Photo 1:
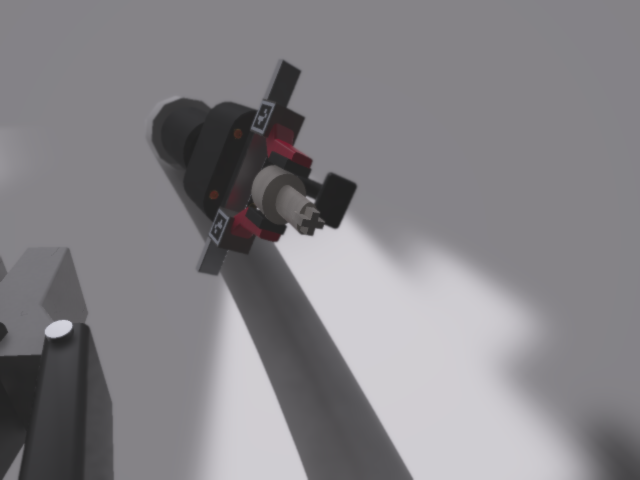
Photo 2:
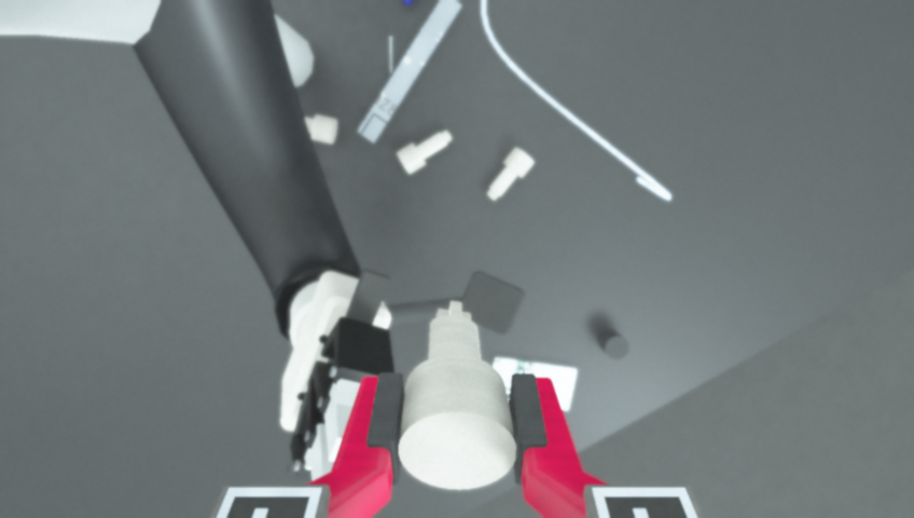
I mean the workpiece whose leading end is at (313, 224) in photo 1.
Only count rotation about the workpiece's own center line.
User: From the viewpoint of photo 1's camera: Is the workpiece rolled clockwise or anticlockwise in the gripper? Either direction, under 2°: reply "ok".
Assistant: anticlockwise
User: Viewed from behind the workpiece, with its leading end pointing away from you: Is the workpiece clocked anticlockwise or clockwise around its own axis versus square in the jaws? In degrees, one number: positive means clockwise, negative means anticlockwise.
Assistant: 10
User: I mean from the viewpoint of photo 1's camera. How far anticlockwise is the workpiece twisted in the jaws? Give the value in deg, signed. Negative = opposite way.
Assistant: 10
